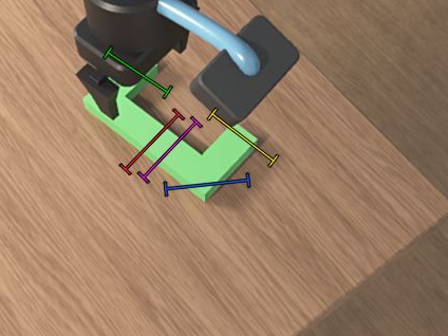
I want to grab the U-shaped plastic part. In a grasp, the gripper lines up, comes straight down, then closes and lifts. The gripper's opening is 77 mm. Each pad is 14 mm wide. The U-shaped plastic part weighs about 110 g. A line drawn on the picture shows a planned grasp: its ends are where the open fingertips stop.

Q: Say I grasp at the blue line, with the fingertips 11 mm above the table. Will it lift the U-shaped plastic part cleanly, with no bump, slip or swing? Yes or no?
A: No
